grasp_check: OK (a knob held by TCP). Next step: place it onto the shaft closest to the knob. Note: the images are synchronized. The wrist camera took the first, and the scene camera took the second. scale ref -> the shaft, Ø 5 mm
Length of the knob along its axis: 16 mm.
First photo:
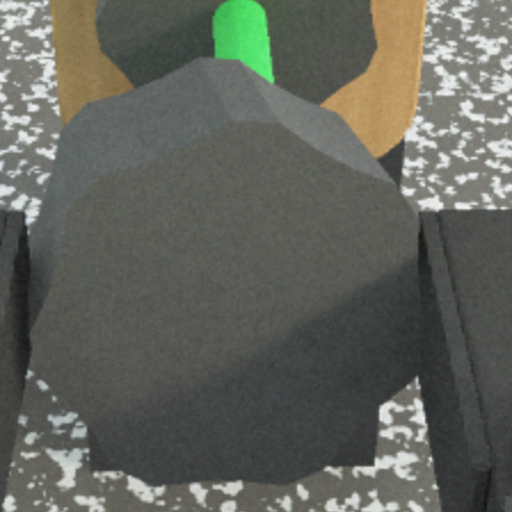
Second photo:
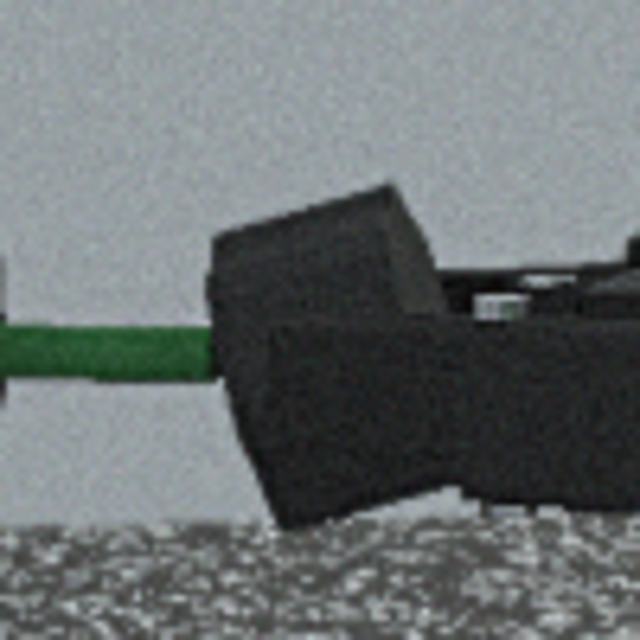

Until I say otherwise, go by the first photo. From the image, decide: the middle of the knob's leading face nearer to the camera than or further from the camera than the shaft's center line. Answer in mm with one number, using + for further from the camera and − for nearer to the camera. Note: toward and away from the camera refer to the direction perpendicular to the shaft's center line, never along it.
+2.0
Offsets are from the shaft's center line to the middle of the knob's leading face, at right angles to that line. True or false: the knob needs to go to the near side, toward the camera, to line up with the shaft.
True
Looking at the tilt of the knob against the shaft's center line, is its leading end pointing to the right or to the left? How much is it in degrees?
left, 8 degrees
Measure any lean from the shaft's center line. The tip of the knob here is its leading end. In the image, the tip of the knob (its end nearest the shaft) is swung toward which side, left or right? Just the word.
left
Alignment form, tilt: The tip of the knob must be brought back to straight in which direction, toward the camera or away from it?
The tip must be brought back 16° toward the camera.
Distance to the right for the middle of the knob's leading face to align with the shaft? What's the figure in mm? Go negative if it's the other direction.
+4.1
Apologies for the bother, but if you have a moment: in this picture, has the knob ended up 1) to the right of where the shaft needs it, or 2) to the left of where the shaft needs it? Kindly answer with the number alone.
2
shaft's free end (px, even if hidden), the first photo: (251, 167)
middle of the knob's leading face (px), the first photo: (203, 225)
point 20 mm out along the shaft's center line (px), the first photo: (265, 336)
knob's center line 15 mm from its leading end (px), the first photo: (233, 307)
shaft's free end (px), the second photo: (215, 355)
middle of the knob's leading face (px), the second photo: (254, 386)
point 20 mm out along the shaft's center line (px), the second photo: (433, 358)
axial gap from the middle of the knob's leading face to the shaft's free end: 4.8 mm
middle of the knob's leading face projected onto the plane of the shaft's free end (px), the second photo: (202, 386)
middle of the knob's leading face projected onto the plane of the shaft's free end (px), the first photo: (202, 189)
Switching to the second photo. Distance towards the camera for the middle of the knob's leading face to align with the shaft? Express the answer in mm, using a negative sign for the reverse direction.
-3.7
